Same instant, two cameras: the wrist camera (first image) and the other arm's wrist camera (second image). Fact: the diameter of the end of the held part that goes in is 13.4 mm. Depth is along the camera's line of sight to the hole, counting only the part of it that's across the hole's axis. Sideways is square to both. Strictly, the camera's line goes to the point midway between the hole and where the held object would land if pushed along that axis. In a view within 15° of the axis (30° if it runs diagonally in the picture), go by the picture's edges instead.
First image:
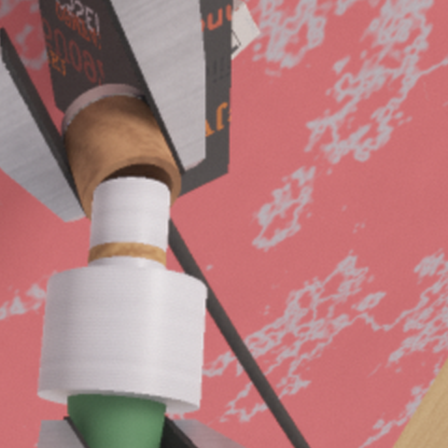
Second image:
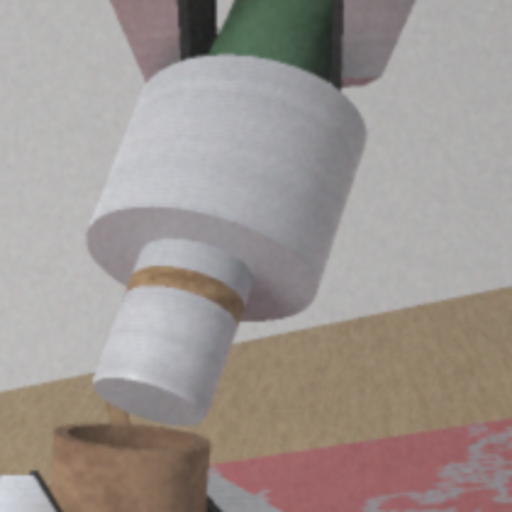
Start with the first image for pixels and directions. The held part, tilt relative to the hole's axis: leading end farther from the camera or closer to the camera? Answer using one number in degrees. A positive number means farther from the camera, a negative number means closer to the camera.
-22
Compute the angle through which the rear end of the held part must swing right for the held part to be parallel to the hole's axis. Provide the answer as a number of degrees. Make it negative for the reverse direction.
+22
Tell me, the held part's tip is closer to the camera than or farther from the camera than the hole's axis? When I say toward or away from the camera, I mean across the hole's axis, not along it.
Closer
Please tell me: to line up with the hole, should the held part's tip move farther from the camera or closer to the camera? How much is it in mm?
6.1 mm farther
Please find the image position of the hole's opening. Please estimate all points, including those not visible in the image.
(131, 195)
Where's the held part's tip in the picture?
(131, 191)
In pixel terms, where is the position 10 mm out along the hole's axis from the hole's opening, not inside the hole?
(144, 230)
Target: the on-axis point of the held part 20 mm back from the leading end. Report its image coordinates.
(123, 296)
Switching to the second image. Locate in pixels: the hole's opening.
(130, 436)
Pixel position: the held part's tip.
(147, 402)
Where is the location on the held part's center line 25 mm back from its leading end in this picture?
(212, 220)
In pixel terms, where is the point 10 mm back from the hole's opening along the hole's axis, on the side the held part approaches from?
(136, 356)
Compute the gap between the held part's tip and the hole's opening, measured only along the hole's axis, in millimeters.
5.2
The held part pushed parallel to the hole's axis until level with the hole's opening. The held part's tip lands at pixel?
(144, 446)
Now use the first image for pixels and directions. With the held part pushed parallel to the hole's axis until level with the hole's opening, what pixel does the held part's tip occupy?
(124, 172)
